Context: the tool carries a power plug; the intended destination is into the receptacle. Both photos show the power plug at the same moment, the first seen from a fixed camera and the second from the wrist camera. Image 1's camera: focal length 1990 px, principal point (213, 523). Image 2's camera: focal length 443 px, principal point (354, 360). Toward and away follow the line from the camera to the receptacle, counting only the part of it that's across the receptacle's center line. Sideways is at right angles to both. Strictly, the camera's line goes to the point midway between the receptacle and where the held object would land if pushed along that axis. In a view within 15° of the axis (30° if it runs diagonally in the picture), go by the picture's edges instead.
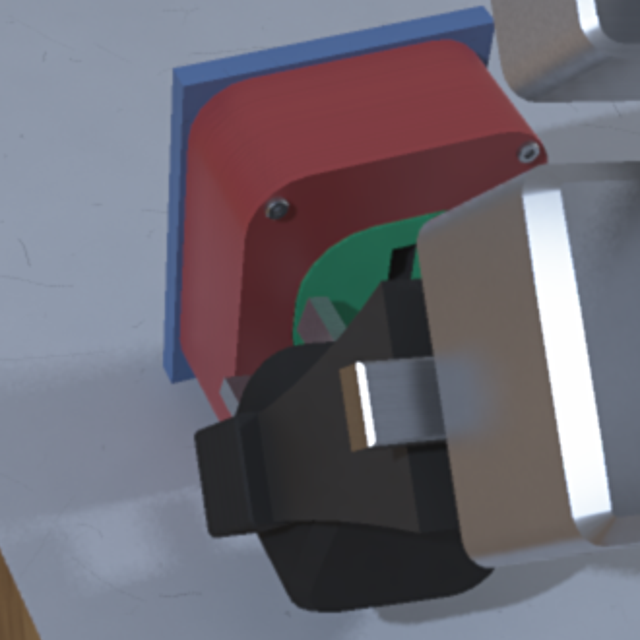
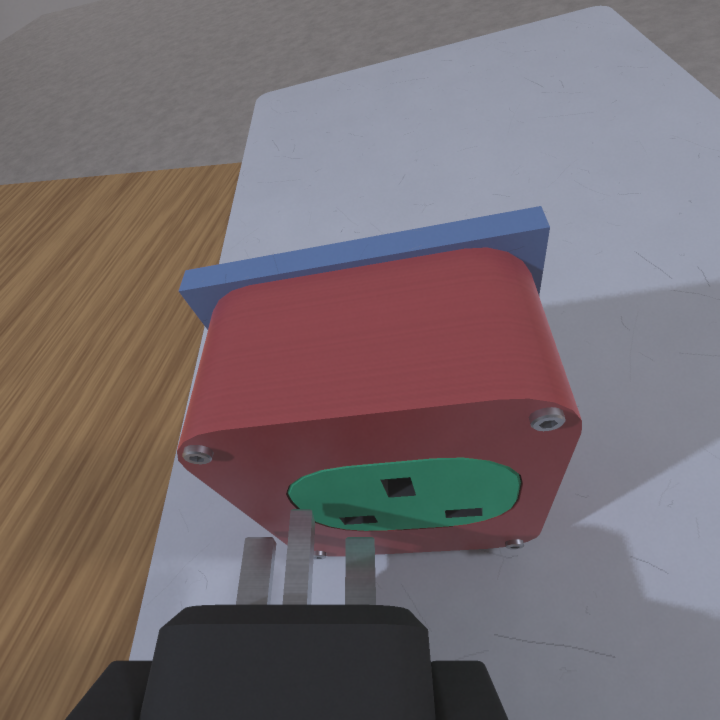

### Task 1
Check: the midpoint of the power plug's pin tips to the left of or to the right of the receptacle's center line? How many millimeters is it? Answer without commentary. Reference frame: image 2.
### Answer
Left, 19 mm
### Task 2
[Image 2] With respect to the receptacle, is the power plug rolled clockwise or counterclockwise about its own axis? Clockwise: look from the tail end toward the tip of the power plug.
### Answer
Clockwise
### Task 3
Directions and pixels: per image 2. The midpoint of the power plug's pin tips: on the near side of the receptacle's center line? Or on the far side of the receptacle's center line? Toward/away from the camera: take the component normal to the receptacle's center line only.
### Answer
Far side
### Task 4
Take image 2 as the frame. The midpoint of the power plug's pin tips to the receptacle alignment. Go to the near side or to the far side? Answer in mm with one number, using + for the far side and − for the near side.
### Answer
-9
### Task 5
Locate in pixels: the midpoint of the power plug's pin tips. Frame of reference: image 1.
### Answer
(300, 341)
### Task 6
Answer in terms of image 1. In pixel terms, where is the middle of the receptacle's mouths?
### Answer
(397, 293)
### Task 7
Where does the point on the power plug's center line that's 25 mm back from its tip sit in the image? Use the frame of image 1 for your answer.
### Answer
(352, 432)
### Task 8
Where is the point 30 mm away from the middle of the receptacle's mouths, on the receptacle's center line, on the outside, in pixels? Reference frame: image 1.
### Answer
(464, 400)
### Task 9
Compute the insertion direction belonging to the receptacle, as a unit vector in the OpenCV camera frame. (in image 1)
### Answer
[-0.36, -0.72, 0.59]
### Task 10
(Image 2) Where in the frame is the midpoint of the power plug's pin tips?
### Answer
(306, 526)
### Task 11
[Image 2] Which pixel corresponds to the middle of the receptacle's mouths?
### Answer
(404, 501)
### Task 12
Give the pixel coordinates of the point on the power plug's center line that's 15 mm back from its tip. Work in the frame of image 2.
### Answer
(301, 609)
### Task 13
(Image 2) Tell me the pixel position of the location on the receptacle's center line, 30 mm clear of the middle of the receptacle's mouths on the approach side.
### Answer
(417, 697)
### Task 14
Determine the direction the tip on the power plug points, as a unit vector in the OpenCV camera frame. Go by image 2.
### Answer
[0.00, -0.80, 0.59]
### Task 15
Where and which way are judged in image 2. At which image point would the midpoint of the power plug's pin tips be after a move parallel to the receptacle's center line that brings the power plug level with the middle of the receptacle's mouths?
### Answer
(307, 515)
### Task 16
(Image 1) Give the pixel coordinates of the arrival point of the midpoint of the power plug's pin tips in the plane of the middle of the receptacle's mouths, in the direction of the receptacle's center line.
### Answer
(295, 333)
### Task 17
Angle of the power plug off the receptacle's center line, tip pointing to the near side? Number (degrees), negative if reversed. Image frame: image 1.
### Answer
0
